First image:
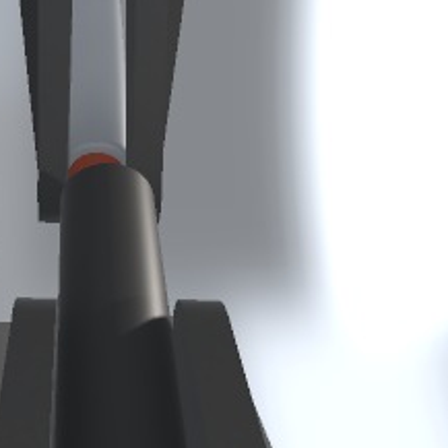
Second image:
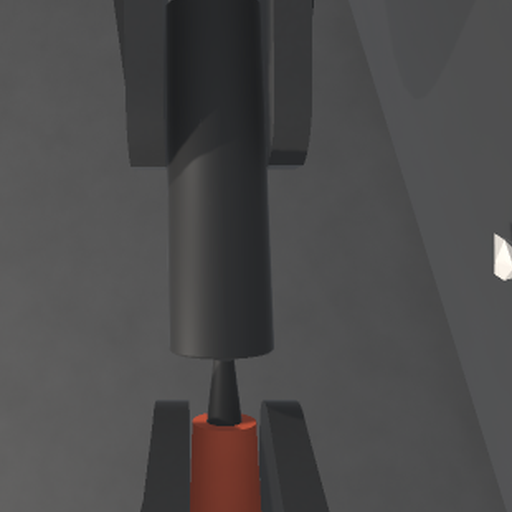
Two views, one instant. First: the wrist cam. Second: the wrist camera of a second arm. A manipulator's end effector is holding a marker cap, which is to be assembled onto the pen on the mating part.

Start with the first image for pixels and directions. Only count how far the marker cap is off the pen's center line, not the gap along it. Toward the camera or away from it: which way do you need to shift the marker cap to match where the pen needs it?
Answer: Away
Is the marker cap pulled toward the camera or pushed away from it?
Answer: pulled
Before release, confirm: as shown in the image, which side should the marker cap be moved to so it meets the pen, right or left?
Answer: Left
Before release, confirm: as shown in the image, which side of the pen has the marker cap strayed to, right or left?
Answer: Right
